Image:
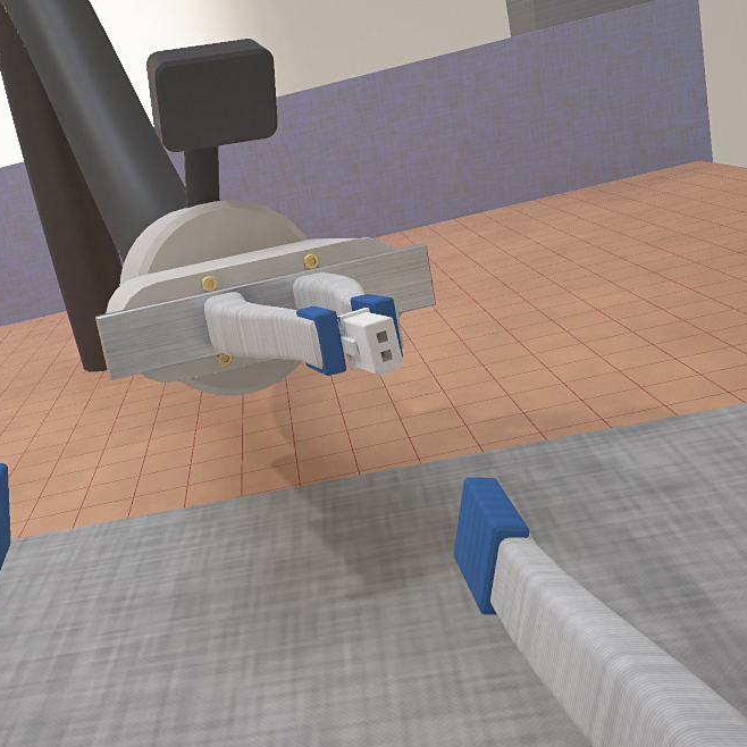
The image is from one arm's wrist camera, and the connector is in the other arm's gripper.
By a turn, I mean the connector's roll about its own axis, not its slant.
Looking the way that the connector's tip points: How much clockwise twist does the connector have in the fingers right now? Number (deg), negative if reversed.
4

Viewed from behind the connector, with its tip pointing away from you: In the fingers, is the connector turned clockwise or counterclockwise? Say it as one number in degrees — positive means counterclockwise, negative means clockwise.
-4

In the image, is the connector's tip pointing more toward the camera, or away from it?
toward
